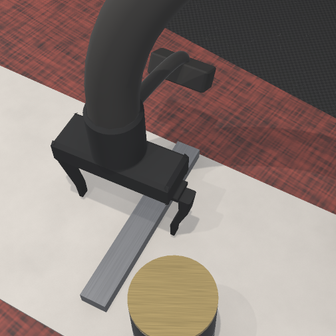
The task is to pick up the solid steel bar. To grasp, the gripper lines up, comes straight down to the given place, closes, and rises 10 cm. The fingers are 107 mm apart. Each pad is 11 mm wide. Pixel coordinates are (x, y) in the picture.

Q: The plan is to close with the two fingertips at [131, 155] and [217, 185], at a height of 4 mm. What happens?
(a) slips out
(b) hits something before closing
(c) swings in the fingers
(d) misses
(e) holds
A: c
